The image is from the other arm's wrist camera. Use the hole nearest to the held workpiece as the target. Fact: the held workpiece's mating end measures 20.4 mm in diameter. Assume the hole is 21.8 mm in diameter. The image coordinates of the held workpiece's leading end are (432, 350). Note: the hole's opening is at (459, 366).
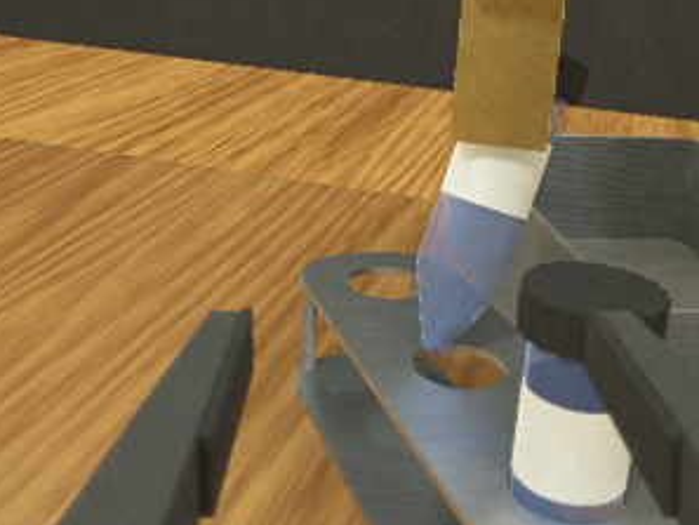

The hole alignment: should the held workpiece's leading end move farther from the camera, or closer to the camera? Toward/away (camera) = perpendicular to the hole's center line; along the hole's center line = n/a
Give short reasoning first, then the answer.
Leading end at (432, 350), hole at (459, 366)
Gap along the axis ≈ 1.7 mm
Pushed straight in, it lands at (432, 357)
Its miss has a component of 5.2 px farther from the camera
Scale that way ≈ 2.0 px/mm
Offset = 5.2 / 2.0 = 2.6 mm
Final answer: Closer
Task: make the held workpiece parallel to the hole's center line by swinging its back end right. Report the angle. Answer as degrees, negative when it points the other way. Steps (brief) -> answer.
Leading end at (432, 350)
30 mm back along its center line: (475, 226)
If it were straight, that would be at (444, 227)
The difference has a component of 30.7 px right
At about 4.49 px/mm, that's 30.7 / 4.49 = 6.8 mm
Its back end leans asin(6.8 / 30) = 13° that way, so its leading end points left
Final answer: -13
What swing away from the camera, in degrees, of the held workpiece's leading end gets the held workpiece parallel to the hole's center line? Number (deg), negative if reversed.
+16
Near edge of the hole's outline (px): (457, 388)
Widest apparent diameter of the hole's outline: 96 px
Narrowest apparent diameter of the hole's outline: 44 px
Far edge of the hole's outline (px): (461, 345)
